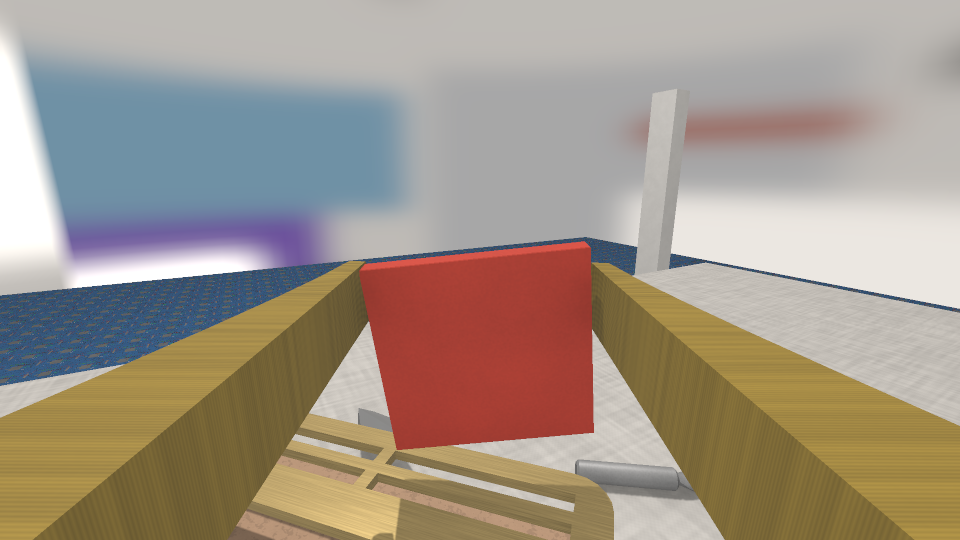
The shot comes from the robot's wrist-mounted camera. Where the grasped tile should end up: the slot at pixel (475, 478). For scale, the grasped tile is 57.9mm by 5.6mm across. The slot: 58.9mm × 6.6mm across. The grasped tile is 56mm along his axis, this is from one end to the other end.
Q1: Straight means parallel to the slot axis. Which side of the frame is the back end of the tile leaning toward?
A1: Left

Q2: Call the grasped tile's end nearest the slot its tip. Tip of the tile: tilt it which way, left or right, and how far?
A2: 6.2° to the left

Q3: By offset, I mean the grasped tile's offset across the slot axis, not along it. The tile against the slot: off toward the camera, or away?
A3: away

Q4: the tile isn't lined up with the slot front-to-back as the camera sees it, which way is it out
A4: back, away from the camera

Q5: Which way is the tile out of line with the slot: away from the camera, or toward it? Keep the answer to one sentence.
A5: It is out of line away from the camera.

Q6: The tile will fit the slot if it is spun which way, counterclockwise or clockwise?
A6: clockwise

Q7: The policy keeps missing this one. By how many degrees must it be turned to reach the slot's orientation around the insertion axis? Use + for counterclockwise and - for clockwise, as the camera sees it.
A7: -18.4°

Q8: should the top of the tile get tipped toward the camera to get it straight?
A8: no

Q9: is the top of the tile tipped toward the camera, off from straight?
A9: yes

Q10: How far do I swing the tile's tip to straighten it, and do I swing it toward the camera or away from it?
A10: 5.3°, toward the camera

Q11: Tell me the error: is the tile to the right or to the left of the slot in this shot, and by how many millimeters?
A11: To the right, 5.5 millimeters

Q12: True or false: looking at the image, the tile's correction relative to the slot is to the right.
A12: False

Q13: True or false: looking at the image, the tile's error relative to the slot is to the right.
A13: True
